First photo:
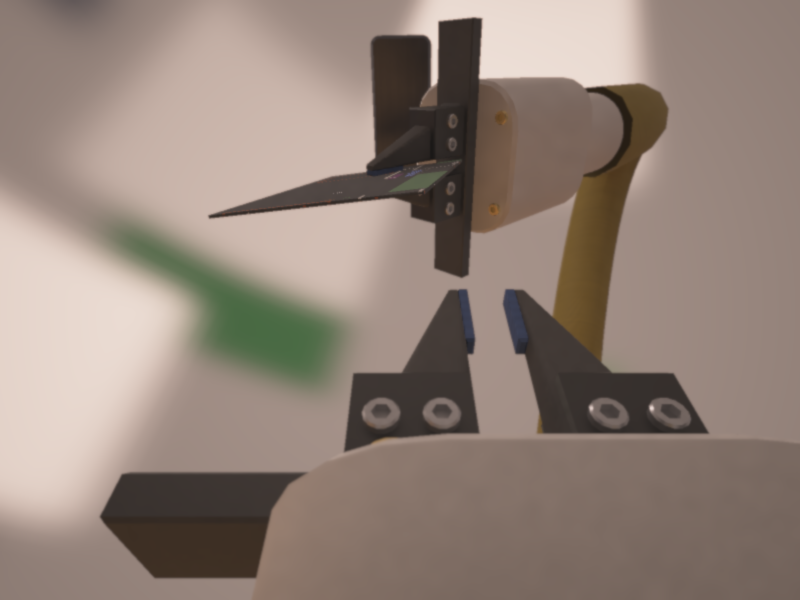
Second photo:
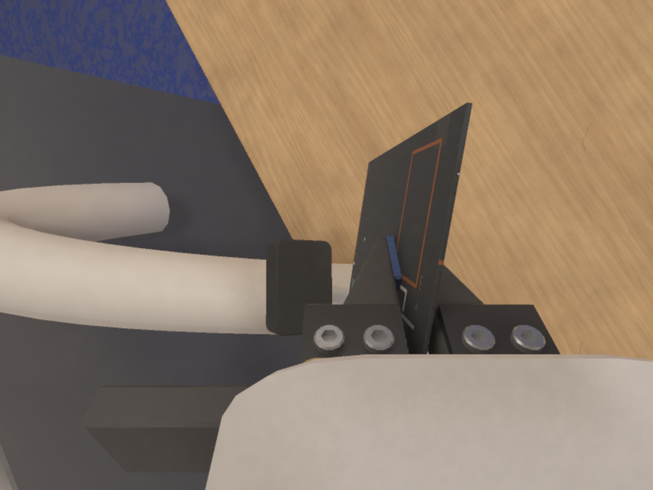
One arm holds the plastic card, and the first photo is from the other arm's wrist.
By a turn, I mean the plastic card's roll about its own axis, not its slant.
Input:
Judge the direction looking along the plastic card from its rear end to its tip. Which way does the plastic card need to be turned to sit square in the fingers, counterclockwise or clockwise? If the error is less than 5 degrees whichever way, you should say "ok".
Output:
Counterclockwise
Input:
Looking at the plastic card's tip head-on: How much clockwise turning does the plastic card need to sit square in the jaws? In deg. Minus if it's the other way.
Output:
8.3
